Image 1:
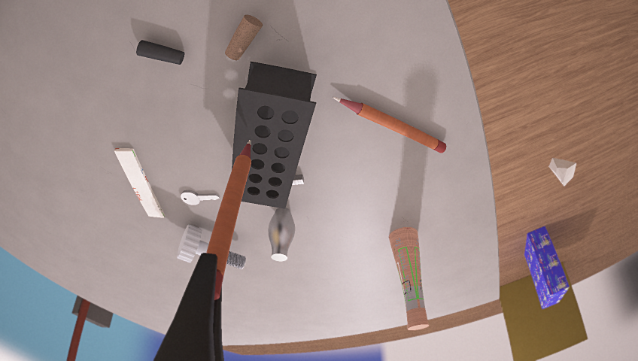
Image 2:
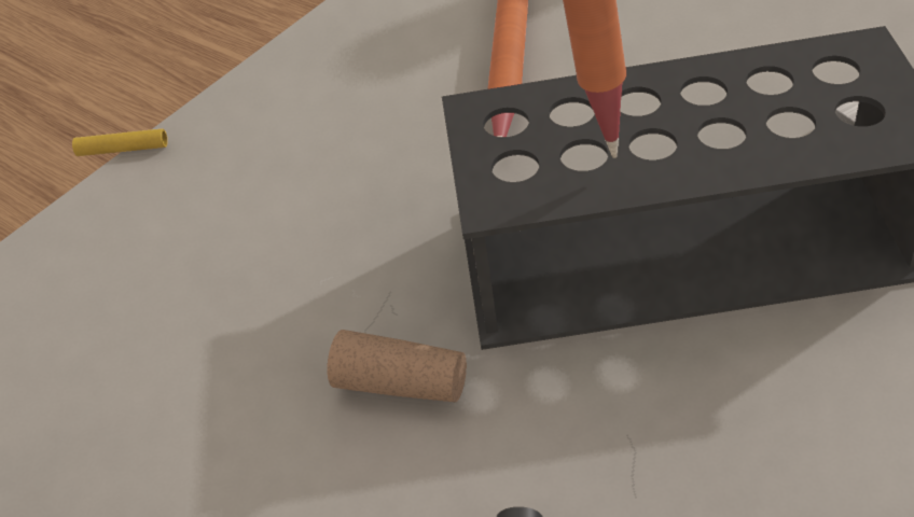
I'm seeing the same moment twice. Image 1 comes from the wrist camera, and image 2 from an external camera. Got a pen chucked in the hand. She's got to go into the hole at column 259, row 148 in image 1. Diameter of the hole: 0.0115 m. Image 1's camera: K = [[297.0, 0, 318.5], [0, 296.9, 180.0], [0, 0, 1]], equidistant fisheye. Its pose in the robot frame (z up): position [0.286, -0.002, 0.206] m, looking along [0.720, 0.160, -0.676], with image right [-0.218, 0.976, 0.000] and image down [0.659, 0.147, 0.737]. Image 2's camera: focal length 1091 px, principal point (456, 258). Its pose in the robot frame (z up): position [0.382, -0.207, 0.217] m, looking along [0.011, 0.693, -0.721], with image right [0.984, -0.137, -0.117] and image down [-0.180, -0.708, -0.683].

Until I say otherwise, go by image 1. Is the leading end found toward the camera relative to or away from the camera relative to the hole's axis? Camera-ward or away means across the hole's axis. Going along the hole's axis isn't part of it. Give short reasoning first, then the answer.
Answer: Image 1: leading end at (250, 140), hole at (259, 148)
Image 2: leading end at (614, 156), hole at (652, 143)
Let g be the gap along the axis, d the offset away from image 1's camera, and s the offset to the right in image 1
s ≈ -8.3 mm
In image 1 it looks -4.4 mm out along the axis: 0.68 g + 0.74 d + 0.02 s = -4.4
In image 2 it looks -8.6 mm across the axis (right is positive): 0.99 d - 0.17 s = -8.6
Solving: g = 4.8 mm, d = -10.1 mm
=> toward
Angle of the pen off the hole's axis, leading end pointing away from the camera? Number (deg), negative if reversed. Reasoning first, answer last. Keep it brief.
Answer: If it were straight, the pen would be seen about 41° from end-on
It's seen about 35° from end-on
Its tail end leans 41 - 35 = 6° toward the camera, so its leading end points away from the camera
=> 6
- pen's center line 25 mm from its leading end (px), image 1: (243, 162)
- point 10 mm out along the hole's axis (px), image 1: (257, 158)
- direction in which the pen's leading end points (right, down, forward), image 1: [0.00, -0.66, 0.75]
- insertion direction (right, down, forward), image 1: [0.00, -0.74, 0.68]
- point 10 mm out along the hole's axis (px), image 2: (653, 111)
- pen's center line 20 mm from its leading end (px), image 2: (604, 90)
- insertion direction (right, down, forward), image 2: [0.12, 0.68, 0.72]
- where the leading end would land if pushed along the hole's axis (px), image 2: (614, 171)
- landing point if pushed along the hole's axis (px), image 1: (251, 136)
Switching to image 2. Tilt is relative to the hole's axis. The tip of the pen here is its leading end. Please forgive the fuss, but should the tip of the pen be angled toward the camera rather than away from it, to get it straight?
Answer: Yes
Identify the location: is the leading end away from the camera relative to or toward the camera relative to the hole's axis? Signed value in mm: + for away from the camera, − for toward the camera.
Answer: -9.7
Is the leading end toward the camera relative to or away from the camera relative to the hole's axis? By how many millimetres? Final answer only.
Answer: 9.7 mm toward
